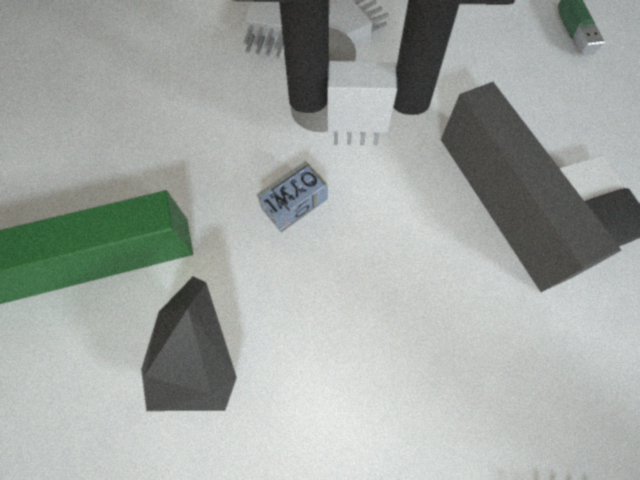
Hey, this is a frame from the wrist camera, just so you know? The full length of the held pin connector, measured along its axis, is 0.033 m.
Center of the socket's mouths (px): (292, 188)
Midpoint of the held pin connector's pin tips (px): (355, 138)
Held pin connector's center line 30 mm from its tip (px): (361, 82)
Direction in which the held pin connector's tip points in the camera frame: [0.01, 0.38, 0.93]
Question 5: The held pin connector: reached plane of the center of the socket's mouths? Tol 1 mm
No
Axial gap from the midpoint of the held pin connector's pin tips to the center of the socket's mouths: 8 mm
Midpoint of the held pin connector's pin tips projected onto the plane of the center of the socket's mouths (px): (354, 150)
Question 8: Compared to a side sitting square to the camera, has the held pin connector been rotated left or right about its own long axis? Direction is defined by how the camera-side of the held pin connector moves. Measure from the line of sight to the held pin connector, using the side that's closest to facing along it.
Right
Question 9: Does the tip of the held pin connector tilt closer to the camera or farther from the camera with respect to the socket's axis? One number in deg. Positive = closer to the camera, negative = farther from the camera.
0.0
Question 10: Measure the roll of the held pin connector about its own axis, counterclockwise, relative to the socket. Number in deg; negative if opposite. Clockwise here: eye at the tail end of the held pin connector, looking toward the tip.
-40.5
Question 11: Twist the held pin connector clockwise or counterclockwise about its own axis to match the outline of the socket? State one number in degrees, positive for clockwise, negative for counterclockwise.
-40.5
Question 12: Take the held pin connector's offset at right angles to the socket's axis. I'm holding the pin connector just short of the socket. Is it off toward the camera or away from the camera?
It's off away from the camera.
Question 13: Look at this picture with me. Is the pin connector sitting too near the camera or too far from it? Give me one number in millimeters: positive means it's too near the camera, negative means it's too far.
-17 mm
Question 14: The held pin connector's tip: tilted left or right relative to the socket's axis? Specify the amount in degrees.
0.0 deg
